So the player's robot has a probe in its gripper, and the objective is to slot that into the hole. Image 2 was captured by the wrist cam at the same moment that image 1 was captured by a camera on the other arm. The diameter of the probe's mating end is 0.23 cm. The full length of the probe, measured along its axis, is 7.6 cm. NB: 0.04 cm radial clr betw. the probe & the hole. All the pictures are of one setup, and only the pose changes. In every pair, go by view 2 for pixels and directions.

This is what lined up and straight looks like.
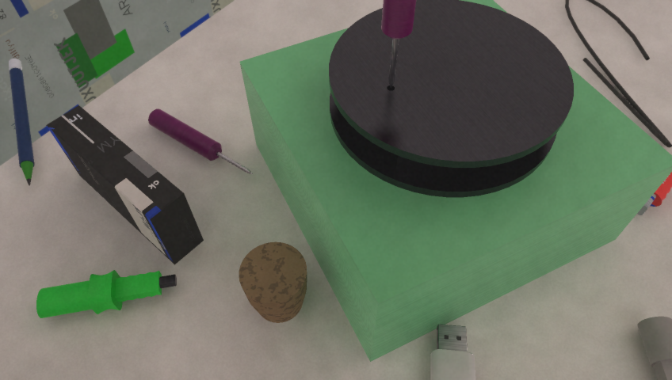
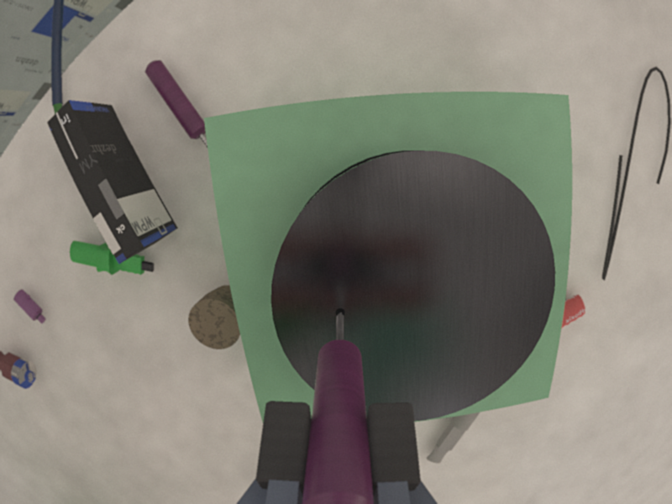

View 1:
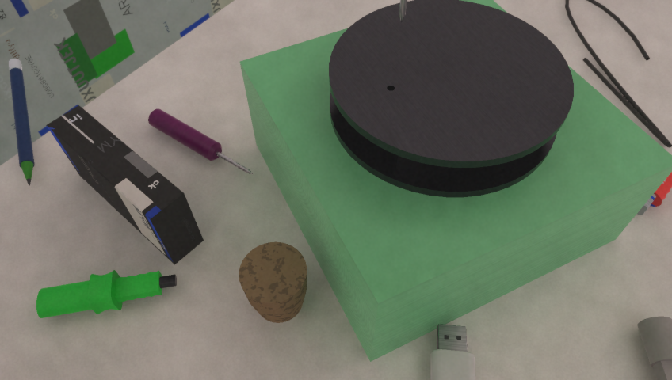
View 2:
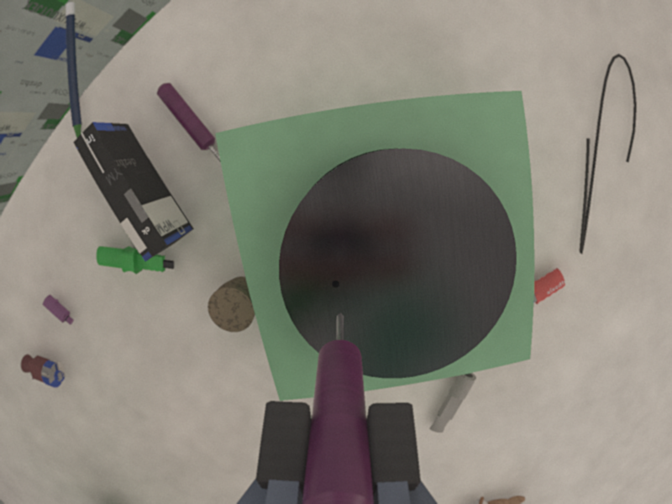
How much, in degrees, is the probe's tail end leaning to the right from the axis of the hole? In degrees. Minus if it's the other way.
0
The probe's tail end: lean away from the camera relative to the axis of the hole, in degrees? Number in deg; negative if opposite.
0
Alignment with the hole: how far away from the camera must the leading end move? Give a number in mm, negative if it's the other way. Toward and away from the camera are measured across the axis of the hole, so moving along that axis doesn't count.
1
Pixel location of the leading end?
(340, 312)
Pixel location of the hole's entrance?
(335, 284)
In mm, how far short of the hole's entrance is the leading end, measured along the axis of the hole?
29 mm

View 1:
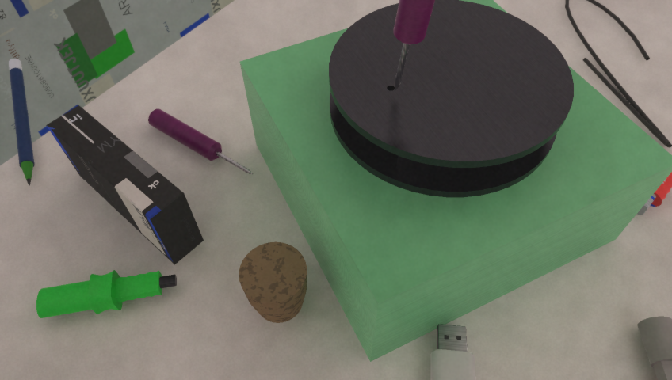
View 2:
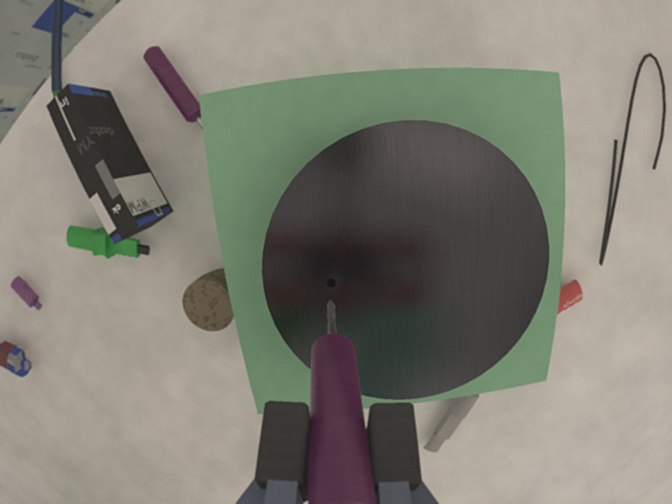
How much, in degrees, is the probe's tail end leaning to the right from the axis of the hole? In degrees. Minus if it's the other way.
3
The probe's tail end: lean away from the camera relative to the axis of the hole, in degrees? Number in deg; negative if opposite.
5
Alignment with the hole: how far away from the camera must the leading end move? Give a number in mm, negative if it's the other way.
-5
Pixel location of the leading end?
(330, 299)
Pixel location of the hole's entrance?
(331, 283)
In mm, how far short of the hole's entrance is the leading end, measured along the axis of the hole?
3 mm

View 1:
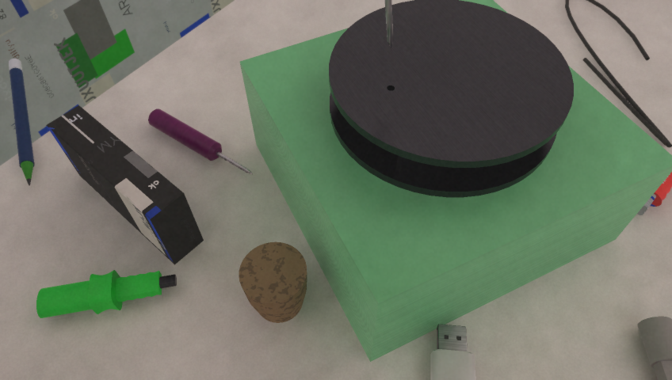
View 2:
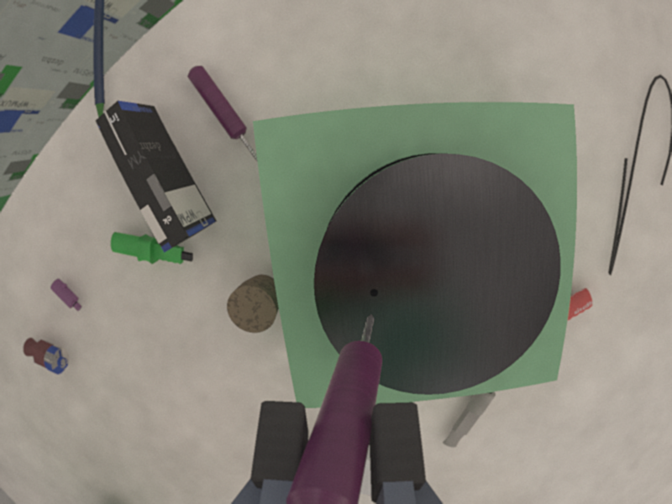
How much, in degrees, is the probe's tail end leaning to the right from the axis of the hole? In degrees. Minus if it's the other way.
-7
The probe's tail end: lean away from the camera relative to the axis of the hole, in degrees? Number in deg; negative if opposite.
-1
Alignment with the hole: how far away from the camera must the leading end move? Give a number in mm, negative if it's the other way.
0
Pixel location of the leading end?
(371, 314)
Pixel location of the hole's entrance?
(374, 292)
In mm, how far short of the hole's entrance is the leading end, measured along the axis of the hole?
20 mm
